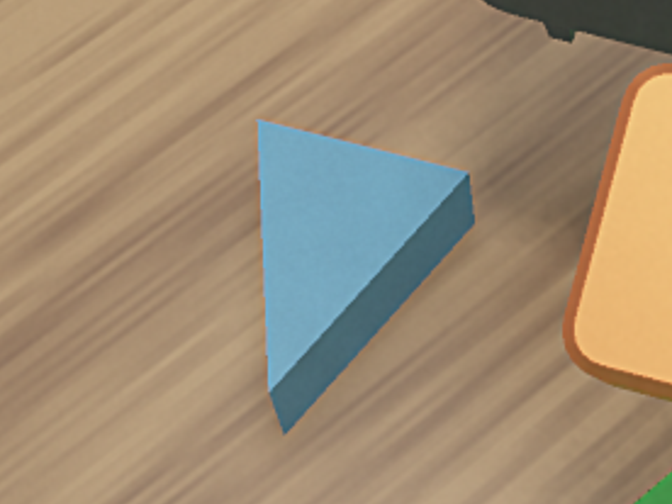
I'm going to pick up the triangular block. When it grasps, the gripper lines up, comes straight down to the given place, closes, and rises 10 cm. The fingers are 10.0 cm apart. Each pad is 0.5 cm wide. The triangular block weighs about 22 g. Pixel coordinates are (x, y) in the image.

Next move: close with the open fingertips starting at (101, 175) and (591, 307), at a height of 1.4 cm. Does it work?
Yes.
